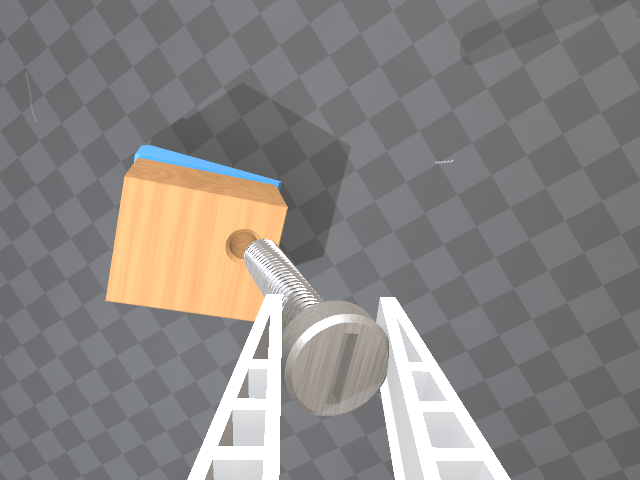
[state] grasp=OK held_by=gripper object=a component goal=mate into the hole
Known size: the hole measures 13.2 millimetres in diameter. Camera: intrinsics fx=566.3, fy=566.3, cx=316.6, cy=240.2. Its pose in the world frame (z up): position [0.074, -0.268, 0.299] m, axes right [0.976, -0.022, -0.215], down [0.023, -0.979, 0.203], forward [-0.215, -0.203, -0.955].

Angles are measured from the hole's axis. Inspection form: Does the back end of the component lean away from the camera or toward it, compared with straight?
The back end leans 2° away from the camera.
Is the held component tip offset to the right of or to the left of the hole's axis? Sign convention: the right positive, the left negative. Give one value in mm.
5.5
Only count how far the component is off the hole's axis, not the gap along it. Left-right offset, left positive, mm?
-5.5 mm
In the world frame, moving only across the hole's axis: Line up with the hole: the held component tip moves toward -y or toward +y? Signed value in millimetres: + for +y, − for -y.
-23.3
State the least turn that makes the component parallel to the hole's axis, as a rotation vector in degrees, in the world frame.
[-1, -8, -1]
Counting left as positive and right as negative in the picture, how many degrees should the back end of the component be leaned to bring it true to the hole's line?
7°
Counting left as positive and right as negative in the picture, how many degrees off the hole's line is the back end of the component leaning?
-7°
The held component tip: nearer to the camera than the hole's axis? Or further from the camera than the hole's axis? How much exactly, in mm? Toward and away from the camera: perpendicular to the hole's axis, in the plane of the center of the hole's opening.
Nearer, 22.9 mm
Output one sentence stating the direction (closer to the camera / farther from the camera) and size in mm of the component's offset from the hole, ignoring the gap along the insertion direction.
The component is 22.9 mm closer to the camera.
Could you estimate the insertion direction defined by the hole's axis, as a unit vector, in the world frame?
[-0.39, 0.10, -0.92]
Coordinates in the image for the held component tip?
[261, 256]
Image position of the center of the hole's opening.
[244, 246]
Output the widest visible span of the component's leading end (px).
37 px
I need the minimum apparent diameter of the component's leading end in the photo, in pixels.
34 px
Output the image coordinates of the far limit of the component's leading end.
[265, 272]
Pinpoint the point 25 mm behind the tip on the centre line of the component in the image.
[282, 285]
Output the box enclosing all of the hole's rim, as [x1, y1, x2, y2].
[229, 233, 258, 260]
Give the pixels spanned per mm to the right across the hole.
2.2
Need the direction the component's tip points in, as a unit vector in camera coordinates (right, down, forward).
[-0.31, -0.30, 0.90]
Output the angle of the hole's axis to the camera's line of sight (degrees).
18 deg
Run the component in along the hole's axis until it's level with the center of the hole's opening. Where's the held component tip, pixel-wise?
[244, 196]
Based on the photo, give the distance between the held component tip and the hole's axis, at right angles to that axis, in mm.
23.5 mm
